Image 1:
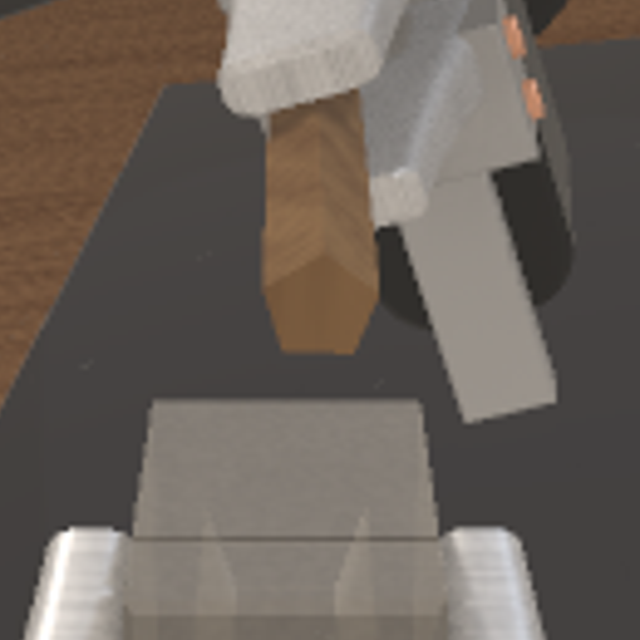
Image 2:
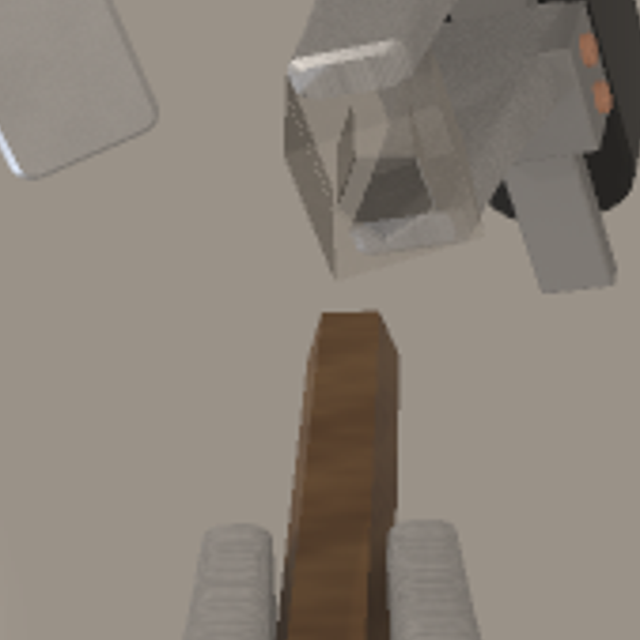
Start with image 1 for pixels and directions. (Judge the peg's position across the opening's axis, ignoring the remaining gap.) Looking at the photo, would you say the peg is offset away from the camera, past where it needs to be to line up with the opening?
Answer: No
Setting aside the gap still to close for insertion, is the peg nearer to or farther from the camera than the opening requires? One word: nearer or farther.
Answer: nearer
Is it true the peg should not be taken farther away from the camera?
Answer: No
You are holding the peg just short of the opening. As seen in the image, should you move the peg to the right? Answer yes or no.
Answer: No
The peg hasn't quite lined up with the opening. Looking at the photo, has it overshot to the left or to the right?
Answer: It has overshot to the right.
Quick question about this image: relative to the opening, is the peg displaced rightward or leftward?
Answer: It's displaced rightward.
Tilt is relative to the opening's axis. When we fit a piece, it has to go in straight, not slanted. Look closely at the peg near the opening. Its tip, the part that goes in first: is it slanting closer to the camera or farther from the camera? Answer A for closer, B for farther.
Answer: B
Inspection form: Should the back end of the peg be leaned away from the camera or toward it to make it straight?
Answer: The back end should be leaned 4° away from the camera.
